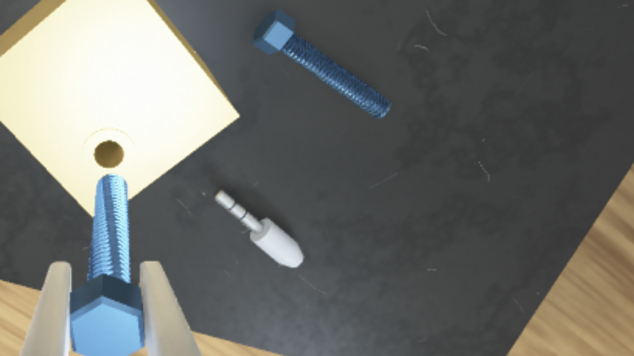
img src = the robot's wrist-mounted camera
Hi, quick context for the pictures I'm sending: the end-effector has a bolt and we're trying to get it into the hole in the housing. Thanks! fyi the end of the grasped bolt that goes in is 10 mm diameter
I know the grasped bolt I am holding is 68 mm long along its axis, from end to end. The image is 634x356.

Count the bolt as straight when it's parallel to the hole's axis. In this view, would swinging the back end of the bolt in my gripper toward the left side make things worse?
Yes

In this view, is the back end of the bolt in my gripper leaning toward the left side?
Yes

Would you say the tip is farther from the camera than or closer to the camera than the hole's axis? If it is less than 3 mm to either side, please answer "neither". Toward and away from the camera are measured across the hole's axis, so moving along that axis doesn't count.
neither
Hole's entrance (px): (108, 154)
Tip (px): (112, 187)
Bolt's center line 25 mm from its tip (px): (110, 229)
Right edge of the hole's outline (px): (124, 153)
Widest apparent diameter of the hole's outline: 31 px
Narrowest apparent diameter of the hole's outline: 28 px
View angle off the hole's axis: 22.5°
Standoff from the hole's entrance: 27 mm
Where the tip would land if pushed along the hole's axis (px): (109, 152)
